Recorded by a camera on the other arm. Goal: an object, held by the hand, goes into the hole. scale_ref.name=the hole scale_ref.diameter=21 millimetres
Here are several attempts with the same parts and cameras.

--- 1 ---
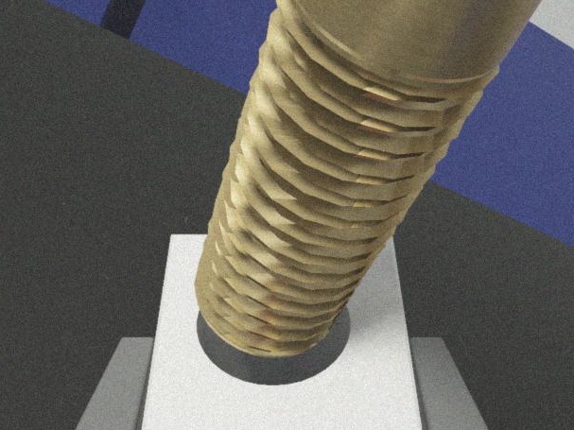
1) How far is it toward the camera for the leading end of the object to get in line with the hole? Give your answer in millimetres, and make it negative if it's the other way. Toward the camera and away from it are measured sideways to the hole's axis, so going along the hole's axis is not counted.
1.4
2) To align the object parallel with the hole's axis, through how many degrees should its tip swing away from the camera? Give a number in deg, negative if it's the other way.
-8
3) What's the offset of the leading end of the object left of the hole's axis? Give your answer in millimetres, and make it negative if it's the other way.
1.0
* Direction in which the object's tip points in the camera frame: [-0.26, 0.54, 0.80]

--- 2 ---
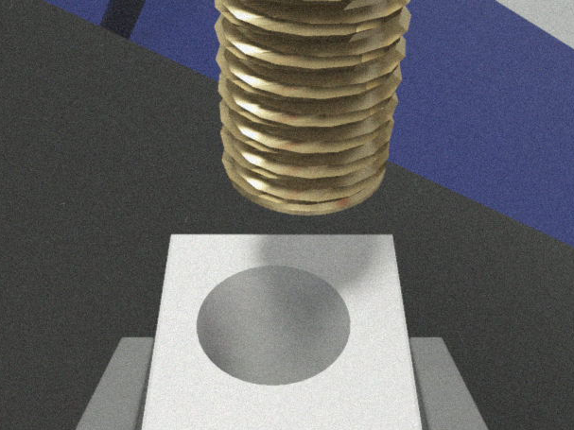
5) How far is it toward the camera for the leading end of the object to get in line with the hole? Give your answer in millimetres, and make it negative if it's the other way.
6.9
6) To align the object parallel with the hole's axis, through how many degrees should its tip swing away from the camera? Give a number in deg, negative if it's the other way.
2
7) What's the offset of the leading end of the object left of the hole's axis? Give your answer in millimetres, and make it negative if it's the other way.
-3.8
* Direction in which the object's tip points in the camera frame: [-0.02, 0.70, 0.72]

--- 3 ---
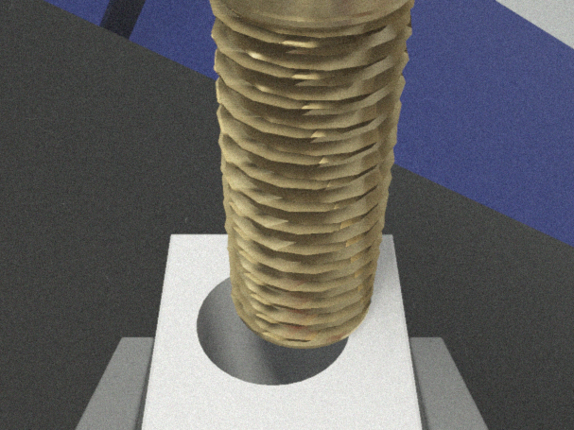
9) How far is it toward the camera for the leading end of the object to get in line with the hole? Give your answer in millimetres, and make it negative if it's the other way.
4.5
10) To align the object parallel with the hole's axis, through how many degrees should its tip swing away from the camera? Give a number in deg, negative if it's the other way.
0
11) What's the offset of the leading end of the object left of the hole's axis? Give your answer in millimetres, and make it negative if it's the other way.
-3.9
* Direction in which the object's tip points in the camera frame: [0.00, 0.67, 0.74]

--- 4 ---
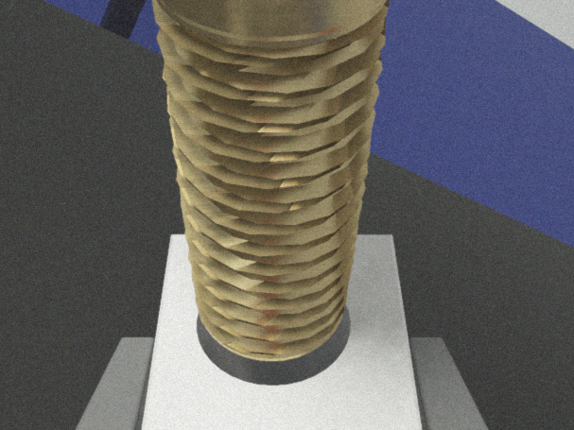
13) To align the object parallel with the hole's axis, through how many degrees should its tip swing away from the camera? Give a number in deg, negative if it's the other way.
-6
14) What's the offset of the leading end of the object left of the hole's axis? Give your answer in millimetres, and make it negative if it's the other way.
0.2
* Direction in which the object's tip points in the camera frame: [-0.01, 0.60, 0.80]

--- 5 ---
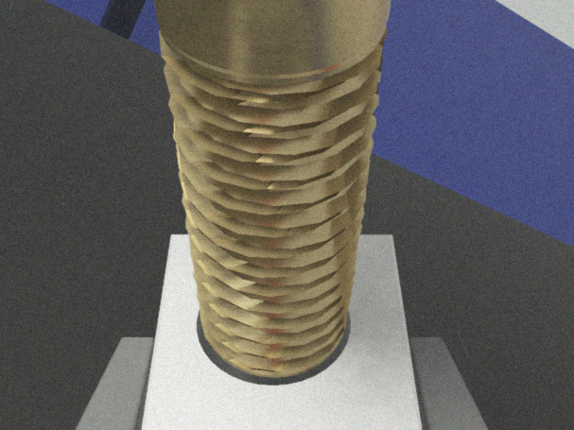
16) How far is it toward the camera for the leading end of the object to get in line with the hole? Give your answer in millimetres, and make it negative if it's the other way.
-0.1
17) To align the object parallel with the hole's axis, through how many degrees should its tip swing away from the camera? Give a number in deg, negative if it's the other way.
-5
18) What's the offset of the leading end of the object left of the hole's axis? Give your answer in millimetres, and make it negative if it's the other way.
-0.2
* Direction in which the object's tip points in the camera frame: [0.00, 0.61, 0.80]

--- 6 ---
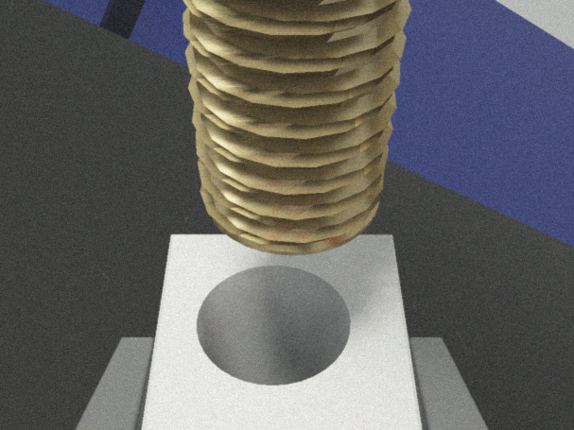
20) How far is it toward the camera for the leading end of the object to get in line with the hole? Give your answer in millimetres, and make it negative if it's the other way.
-1.4
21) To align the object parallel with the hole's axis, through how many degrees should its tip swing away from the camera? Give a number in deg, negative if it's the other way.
-1
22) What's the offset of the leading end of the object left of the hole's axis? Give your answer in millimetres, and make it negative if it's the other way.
-2.2
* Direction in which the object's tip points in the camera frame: [0.00, 0.66, 0.75]

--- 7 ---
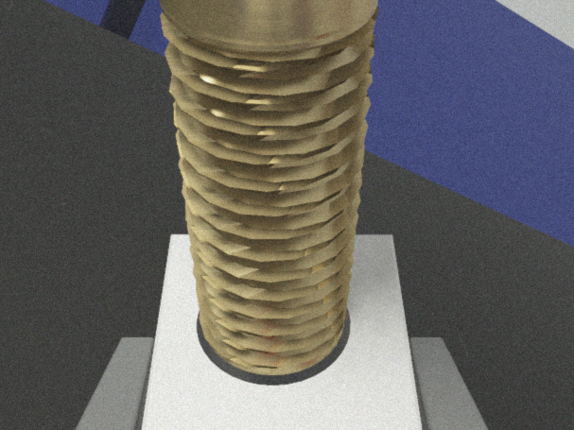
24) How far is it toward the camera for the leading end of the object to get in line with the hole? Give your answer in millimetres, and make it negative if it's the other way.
0.0
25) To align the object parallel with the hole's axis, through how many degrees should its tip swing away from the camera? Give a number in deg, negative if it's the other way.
0
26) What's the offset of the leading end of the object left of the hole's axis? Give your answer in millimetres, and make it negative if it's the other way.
0.0
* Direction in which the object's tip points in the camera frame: [0.00, 0.67, 0.74]

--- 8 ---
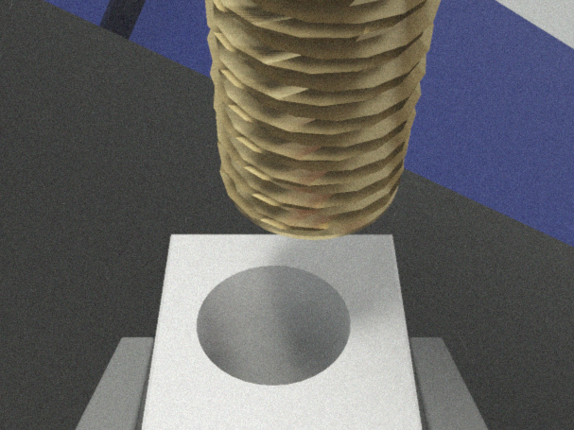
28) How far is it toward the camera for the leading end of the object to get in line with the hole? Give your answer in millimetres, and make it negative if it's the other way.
0.3
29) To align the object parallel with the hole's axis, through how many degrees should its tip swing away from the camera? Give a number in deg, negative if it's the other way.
-7
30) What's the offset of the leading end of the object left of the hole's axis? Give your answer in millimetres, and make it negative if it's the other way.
-4.4
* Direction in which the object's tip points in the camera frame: [-0.01, 0.57, 0.82]
